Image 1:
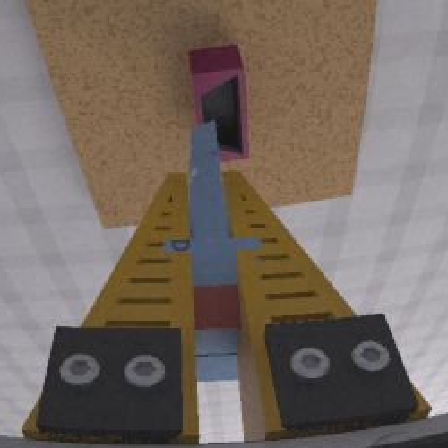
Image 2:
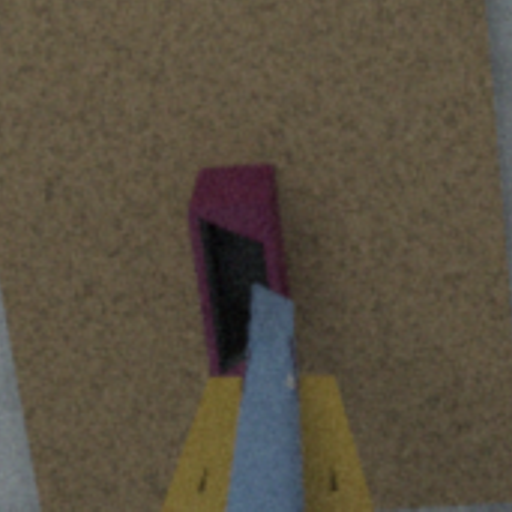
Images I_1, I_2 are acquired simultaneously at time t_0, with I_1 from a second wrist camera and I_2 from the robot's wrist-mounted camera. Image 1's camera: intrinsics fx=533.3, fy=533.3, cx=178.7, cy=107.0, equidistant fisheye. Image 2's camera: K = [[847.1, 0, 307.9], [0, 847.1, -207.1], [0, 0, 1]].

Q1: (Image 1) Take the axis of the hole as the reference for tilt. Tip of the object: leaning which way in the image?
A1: Right

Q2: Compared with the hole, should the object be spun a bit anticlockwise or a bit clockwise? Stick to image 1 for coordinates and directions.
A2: anticlockwise

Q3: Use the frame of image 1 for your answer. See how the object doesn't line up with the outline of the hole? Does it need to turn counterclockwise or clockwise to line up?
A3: counterclockwise

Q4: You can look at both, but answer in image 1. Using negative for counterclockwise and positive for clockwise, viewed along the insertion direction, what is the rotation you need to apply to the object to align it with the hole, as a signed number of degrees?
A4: -6.1°

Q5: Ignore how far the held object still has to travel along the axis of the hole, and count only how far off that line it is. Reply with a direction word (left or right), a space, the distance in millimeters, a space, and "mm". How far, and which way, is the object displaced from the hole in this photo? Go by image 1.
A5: left 6 mm

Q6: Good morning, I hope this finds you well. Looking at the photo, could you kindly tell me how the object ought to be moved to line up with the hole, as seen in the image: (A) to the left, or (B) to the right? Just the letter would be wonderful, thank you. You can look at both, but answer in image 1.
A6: B

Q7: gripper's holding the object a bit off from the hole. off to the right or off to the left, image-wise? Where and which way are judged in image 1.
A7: to the left
